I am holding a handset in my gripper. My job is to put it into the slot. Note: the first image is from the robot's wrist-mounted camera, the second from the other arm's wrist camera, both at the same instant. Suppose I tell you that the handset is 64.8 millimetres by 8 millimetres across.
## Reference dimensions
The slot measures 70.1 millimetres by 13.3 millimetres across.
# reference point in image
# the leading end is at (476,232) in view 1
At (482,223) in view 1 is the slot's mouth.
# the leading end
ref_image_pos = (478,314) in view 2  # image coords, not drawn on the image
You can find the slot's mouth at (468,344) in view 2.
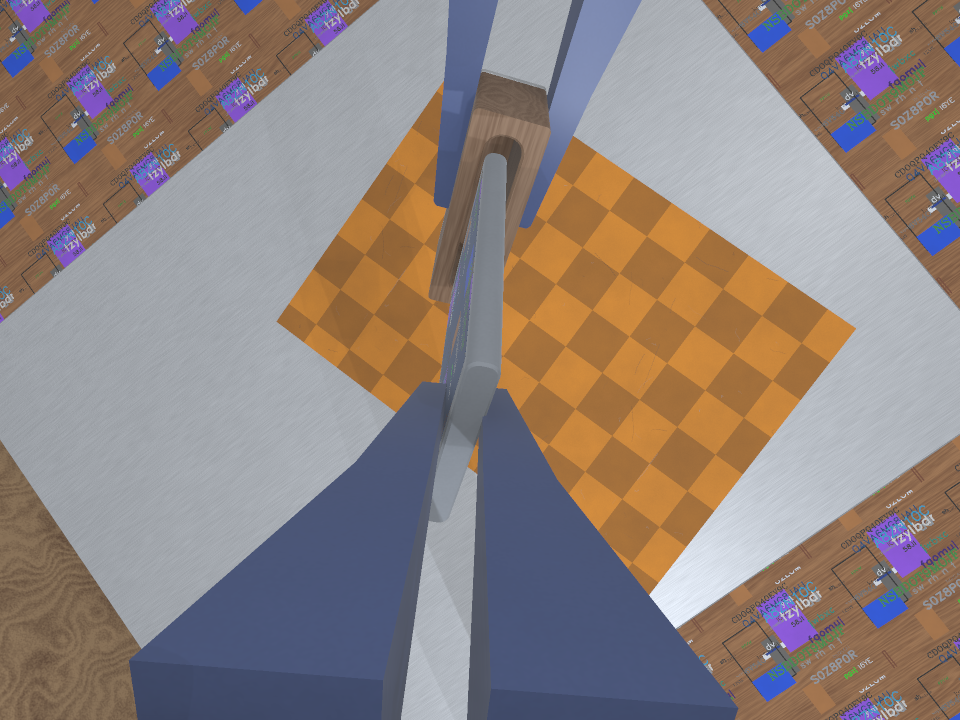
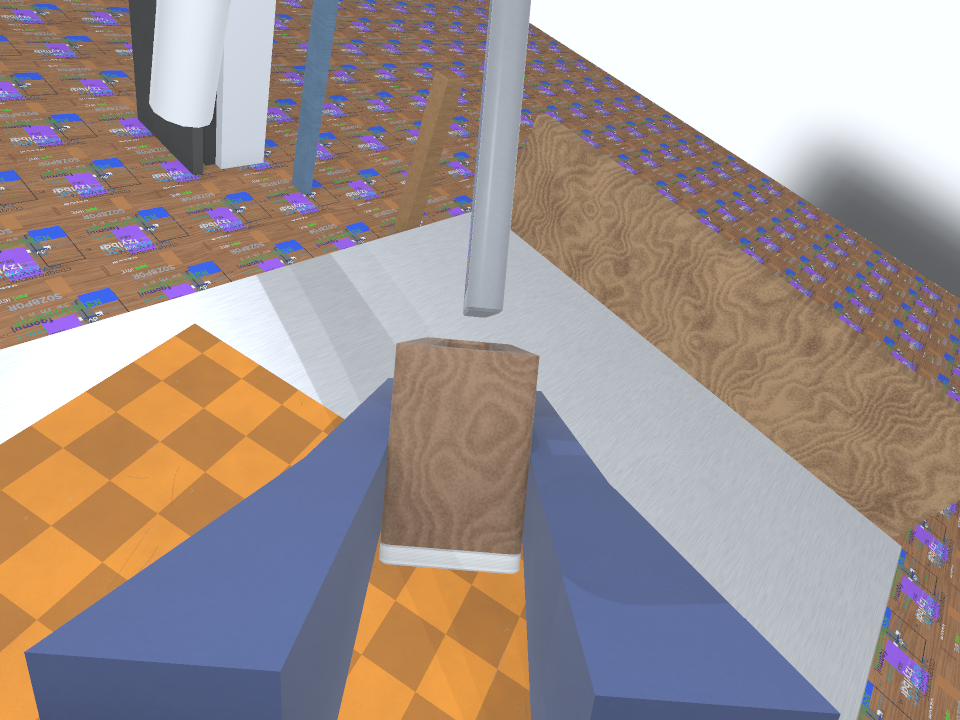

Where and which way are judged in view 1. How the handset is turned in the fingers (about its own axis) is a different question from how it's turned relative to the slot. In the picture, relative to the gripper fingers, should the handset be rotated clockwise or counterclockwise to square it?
It should be rotated counterclockwise.
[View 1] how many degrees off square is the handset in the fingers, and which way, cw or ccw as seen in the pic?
8° cw
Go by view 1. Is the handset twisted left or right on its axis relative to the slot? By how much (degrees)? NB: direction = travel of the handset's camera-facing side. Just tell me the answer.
1° left
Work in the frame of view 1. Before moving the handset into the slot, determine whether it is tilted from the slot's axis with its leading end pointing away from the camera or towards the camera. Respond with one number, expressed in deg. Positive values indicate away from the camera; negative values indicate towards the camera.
0
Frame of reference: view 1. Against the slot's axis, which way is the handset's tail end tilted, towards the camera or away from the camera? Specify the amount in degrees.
0°
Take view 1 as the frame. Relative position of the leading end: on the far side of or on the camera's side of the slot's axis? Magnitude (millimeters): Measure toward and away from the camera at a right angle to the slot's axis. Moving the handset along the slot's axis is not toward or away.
0.3 mm to the camera's side
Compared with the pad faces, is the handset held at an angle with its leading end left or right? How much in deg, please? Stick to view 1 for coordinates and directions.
0°
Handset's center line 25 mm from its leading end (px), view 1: (473,270)
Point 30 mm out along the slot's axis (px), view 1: (479,266)
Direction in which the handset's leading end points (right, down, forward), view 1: [0.05, -0.68, 0.73]
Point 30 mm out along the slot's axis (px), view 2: (478,230)
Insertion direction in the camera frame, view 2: [-0.09, 0.99, 0.05]
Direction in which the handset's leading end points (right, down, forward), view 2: [-0.09, 0.99, 0.05]
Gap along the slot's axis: 8.0 mm
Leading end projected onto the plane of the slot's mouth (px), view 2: (476,344)
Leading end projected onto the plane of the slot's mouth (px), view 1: (477,222)
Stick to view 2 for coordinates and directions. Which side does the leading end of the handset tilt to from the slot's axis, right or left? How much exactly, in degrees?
0°
